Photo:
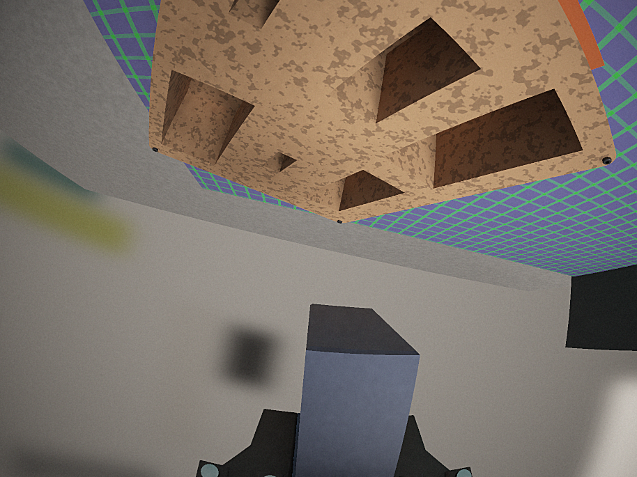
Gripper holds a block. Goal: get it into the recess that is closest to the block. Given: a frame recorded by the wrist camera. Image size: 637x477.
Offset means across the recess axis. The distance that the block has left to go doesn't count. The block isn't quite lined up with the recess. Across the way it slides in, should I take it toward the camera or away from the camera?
toward
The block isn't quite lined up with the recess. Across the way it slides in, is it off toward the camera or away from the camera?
away
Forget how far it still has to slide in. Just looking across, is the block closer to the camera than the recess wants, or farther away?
farther away
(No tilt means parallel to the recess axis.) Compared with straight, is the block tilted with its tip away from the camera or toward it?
It's tilted with its tip toward the camera.
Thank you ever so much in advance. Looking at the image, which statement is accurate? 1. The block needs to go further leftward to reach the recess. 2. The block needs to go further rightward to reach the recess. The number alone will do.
2
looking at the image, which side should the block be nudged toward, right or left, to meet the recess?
right
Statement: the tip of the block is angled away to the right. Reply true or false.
false
